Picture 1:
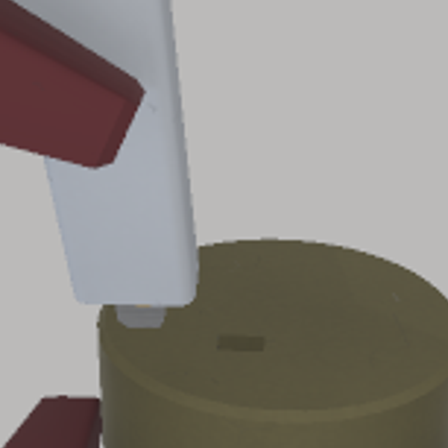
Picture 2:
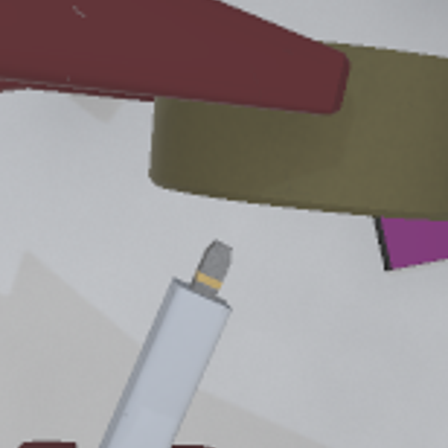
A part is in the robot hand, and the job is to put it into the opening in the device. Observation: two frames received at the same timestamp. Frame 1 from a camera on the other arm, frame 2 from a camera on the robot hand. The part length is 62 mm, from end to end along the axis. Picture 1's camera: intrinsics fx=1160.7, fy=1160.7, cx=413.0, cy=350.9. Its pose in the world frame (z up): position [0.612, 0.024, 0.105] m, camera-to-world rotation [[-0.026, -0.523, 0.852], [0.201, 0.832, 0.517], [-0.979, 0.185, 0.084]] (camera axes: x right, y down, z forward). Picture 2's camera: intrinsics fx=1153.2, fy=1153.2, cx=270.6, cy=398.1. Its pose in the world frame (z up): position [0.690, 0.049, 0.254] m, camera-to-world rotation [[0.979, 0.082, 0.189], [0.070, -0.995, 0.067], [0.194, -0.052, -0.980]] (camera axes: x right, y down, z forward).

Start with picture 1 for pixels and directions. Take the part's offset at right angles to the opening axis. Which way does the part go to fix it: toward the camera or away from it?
Away from the camera, 3.8 mm.

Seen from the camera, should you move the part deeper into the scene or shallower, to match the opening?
Deeper

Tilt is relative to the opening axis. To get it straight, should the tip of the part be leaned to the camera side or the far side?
Lean it 18.5° to the camera side.

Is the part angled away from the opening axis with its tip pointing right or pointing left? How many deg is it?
right, 4.3°

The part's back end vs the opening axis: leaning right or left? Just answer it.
left

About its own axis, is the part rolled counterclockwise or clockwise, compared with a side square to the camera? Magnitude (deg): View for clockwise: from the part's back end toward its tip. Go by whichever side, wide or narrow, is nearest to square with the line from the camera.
Hard to tell from this view: somewhere between 20.0° clockwise and 10.0° counterclockwise. A closer look or another angle would help.

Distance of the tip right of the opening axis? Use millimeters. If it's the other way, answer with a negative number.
-9.1

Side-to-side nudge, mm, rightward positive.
9.1 mm
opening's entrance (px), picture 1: [241, 343]
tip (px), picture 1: [144, 321]
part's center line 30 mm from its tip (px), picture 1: [99, 45]
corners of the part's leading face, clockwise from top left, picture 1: [131, 315], [159, 315], [157, 328], [128, 328]
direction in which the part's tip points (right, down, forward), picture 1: [-0.07, 0.65, 0.76]
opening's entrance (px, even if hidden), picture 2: [262, 197]
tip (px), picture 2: [223, 243]
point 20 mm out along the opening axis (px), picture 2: [245, 374]
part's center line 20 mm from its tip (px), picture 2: [146, 418]
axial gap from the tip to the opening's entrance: 4.5 mm
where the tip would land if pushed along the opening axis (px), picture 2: [227, 199]
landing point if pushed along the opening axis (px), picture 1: [145, 363]

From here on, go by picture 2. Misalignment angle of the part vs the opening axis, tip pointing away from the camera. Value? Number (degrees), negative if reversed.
4.8

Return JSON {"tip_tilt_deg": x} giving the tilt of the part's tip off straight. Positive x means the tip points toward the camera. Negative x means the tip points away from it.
{"tip_tilt_deg": -4.8}
